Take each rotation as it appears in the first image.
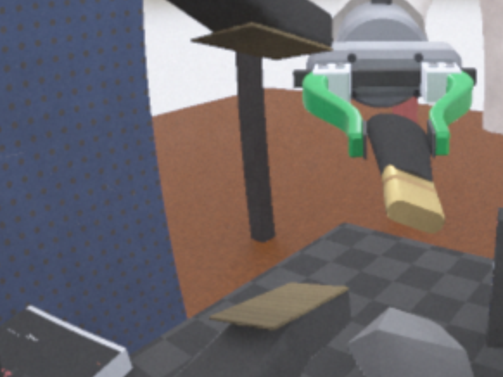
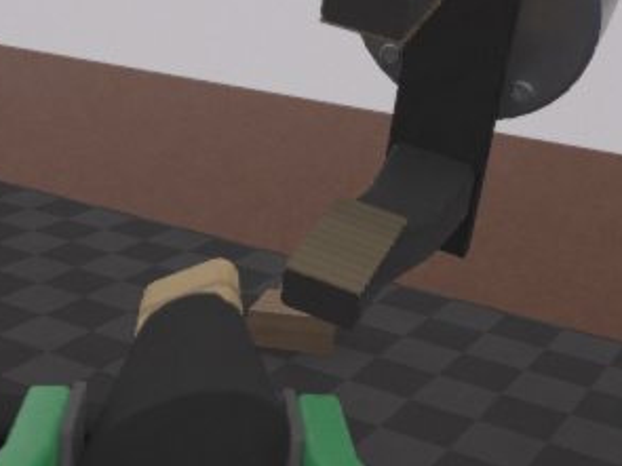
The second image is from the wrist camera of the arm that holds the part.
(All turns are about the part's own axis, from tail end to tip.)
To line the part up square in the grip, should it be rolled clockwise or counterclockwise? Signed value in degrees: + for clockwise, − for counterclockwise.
-23.5
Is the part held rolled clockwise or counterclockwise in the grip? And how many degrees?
23.5 degrees clockwise
